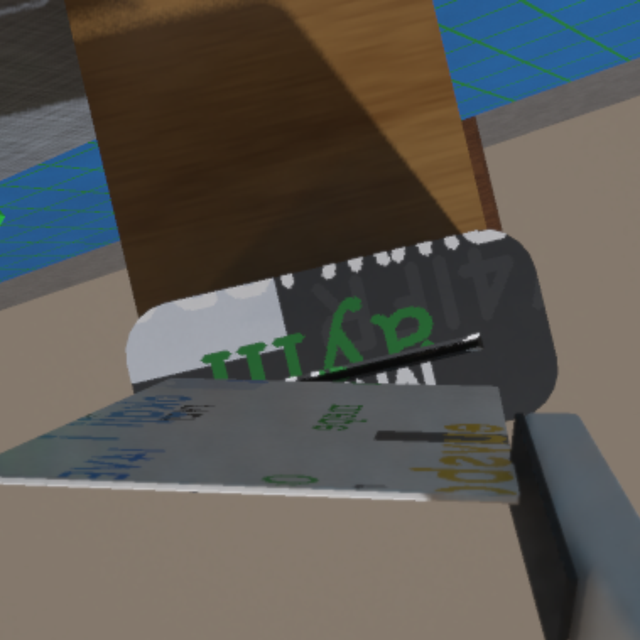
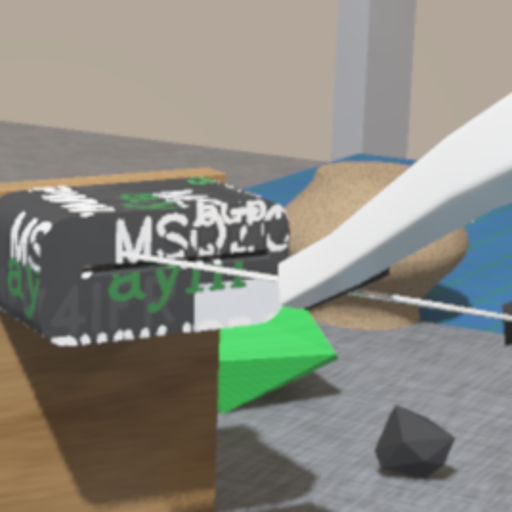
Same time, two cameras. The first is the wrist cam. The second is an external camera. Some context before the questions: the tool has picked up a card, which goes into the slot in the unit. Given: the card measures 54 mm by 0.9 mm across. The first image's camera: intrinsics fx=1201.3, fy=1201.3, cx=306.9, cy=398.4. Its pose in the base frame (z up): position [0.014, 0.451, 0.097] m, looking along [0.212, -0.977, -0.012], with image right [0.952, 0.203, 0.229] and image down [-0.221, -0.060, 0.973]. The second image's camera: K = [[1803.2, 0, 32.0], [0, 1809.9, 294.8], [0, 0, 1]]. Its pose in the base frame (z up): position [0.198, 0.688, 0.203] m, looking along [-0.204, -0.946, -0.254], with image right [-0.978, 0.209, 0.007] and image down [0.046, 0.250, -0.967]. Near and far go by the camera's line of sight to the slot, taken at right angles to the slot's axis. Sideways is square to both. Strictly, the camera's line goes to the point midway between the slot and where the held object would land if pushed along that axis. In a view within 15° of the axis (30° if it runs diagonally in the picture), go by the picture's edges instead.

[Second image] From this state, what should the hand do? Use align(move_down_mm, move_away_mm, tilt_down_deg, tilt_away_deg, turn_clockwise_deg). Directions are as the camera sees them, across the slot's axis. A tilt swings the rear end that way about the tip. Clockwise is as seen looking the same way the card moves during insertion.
align(1.5, 0.7, 10, -6, -14)
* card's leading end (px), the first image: [331, 384]
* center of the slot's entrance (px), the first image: [327, 377]
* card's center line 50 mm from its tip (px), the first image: [285, 430]
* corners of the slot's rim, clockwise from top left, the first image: [178, 407], [473, 338], [476, 347], [180, 416]
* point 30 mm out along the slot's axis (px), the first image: [333, 371]
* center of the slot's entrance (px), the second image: [178, 262]
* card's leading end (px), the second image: [204, 267]
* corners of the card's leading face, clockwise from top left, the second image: [125, 252], [278, 279], [278, 282], [124, 256]
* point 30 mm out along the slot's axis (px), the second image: [235, 289]
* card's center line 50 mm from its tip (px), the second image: [338, 289]
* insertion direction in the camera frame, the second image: [-0.40, -0.24, 0.89]
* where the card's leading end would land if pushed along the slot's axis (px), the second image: [178, 256]
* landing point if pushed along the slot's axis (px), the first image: [329, 386]
